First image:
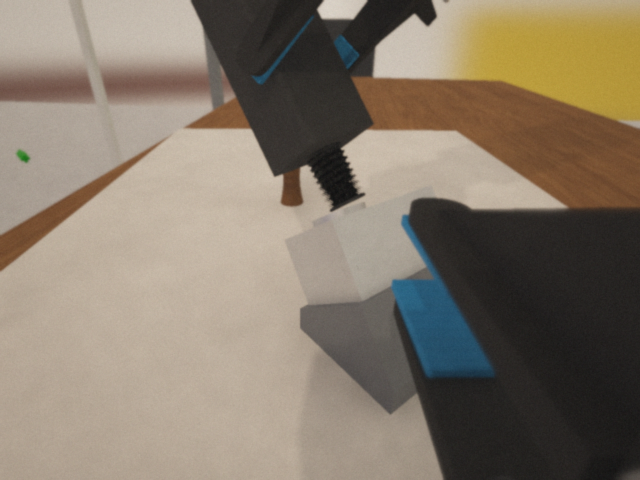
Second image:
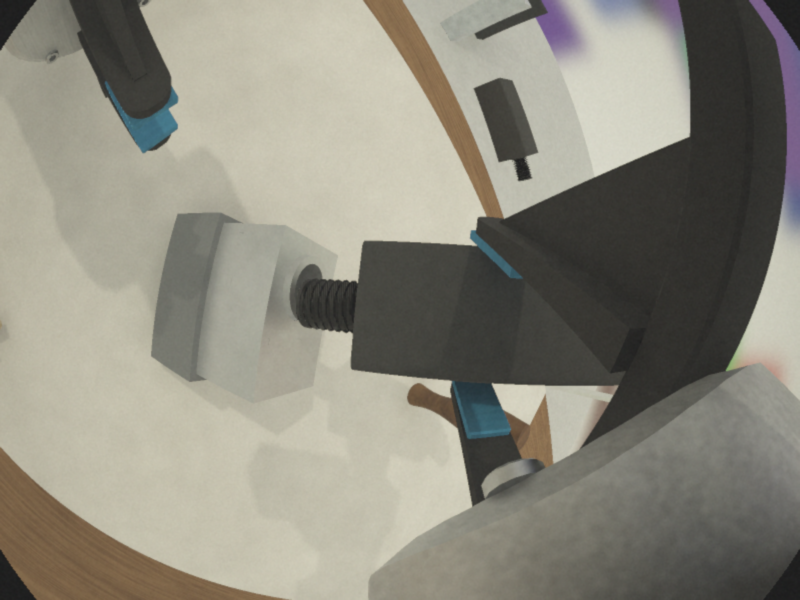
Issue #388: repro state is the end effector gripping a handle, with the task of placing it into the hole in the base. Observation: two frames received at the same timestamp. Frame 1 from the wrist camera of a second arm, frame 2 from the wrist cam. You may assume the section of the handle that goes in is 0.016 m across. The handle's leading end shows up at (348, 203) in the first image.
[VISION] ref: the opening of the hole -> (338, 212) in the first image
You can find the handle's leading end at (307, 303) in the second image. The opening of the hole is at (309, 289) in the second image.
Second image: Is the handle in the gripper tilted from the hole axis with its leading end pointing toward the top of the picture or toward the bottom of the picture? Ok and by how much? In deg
down, 6.0°
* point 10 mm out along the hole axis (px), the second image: (336, 294)

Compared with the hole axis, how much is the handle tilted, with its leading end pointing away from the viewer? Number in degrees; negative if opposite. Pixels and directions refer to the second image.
-1.4
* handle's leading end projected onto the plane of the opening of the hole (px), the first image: (349, 207)
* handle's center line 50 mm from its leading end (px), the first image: (290, 85)
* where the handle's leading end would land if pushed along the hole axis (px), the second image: (303, 302)
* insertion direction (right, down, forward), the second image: [-0.95, -0.17, 0.25]
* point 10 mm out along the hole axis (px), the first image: (328, 187)
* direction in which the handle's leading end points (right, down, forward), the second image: [-0.97, -0.07, 0.22]

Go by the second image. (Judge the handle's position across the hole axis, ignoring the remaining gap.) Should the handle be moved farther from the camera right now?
Yes

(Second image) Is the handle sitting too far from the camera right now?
No
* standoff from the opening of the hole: 2 mm

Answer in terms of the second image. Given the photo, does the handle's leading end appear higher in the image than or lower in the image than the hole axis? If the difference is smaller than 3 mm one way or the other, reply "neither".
lower

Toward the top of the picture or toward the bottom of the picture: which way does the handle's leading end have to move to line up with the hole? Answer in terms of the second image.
up
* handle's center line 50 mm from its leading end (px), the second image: (472, 316)
